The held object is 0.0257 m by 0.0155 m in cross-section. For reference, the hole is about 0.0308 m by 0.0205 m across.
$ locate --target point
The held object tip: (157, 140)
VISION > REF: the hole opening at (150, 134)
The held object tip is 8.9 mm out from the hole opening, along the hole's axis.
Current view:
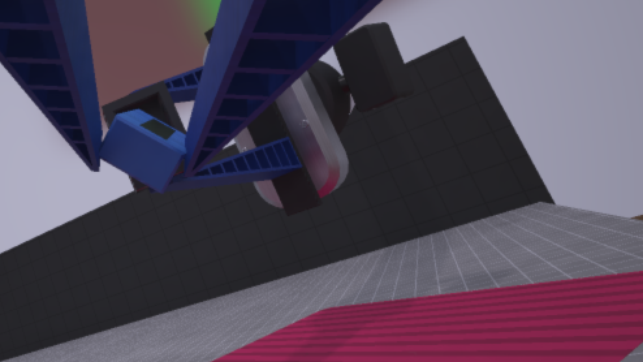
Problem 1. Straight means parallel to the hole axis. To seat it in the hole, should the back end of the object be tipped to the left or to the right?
right

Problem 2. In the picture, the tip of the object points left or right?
right

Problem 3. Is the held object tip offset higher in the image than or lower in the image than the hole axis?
Lower

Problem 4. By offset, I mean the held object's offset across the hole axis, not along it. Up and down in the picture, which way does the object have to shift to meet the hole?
Up

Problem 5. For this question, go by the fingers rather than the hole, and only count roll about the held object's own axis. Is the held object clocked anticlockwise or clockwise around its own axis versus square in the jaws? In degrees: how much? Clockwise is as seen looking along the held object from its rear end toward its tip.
Clockwise, 25°

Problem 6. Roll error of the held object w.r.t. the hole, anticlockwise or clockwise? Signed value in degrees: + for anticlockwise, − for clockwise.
37
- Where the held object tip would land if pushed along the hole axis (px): (155, 143)
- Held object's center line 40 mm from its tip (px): (142, 152)
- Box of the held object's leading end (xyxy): [124, 112, 190, 168]

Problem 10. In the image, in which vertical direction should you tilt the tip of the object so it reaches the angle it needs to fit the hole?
Down

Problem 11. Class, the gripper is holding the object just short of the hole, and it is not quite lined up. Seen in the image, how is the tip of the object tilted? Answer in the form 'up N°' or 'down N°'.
up 16°
